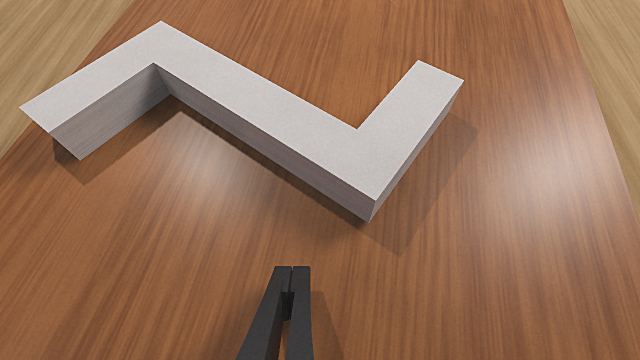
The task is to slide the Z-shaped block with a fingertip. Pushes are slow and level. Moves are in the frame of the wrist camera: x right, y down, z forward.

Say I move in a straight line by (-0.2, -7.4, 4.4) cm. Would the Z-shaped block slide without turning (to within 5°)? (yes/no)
no
